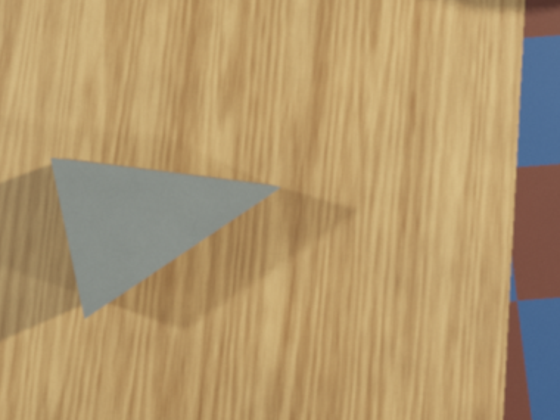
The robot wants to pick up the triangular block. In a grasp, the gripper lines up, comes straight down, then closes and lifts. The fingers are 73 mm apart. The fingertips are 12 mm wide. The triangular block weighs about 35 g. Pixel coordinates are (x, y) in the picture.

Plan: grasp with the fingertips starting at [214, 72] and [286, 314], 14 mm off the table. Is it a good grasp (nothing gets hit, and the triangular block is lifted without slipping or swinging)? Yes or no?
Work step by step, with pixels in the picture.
Way in: clear.
The fingers overlap it by 16 mm from their tips.
Width at the pads: 9 mm
Once gripped, the pads press on it about 20° from head-on.
Weight: about 35 g
Center of mass: [141, 216], 32 mm horizontally from the middle of where it's gripped
The pads can hold that.
Answer: Yes
